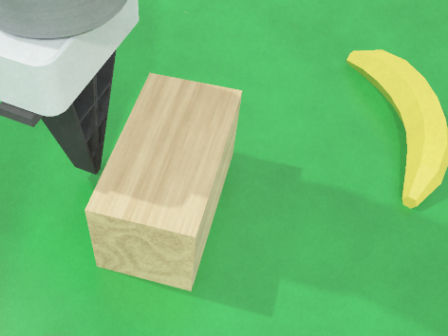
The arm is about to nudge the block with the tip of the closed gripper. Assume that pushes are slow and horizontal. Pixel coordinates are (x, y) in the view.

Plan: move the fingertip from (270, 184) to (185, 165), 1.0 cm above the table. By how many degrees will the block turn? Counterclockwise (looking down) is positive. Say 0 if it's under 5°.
31
